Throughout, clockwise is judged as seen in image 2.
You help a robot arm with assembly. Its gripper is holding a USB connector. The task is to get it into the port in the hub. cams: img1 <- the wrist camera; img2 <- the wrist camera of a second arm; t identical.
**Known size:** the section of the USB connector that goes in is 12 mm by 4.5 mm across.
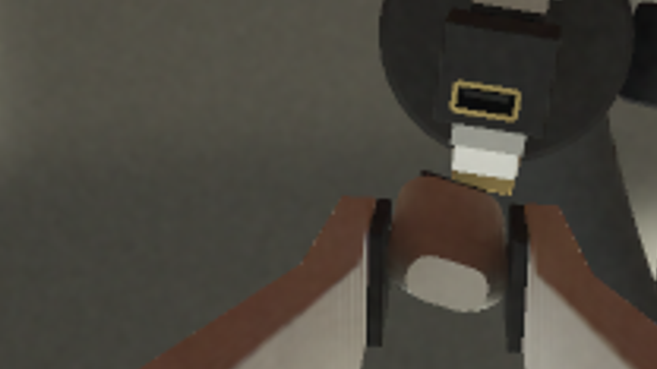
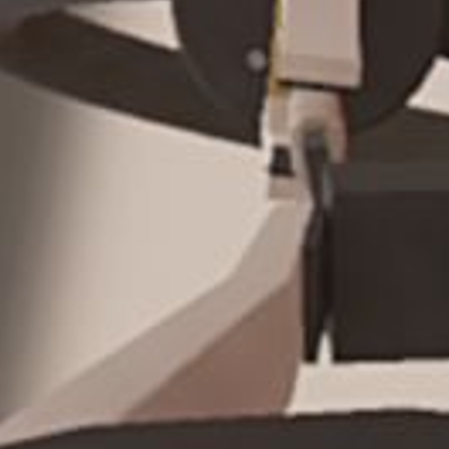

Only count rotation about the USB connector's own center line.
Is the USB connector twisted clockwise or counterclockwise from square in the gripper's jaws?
Counterclockwise
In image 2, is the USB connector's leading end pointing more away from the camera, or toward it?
Toward
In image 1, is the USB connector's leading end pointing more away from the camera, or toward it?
Away
